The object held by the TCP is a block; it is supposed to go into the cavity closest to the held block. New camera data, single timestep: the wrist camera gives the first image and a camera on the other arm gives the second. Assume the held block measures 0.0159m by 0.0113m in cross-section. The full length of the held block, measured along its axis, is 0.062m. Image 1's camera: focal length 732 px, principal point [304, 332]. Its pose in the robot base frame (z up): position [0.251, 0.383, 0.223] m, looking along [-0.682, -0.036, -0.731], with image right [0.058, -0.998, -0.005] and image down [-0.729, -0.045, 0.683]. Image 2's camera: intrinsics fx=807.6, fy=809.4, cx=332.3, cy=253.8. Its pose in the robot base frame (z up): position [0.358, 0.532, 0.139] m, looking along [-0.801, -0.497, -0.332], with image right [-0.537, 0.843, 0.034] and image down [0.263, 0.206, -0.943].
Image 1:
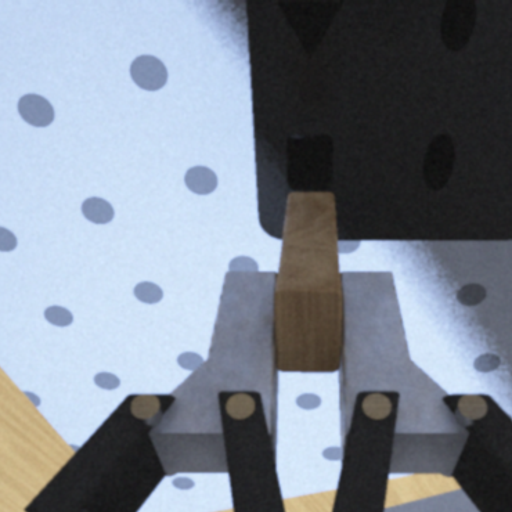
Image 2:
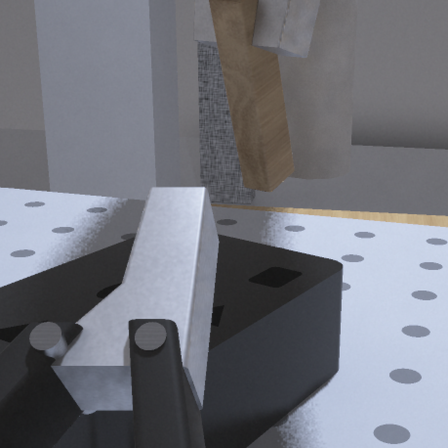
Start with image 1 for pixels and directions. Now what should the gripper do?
Swing the block's rear end 17° farther from the camera, pivoting on its tip. Shift the block 4 mm farther from the camera. Then guide it straight in.
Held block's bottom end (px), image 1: [310, 223]
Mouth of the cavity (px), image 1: [309, 163]
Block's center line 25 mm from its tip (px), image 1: [310, 258]
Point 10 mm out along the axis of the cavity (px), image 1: [310, 181]
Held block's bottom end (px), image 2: [269, 178]
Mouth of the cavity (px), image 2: [275, 276]
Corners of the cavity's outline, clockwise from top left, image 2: [245, 280], [273, 265], [304, 273], [277, 288]
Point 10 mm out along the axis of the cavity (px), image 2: [275, 249]
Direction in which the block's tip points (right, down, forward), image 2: [0.10, 0.82, 0.57]
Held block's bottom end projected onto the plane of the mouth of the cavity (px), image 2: [268, 280]
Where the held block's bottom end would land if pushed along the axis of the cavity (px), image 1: [310, 150]
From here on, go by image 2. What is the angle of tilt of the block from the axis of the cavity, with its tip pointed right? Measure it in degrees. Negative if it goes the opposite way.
+9
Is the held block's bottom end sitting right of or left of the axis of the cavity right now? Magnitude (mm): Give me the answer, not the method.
2 mm left
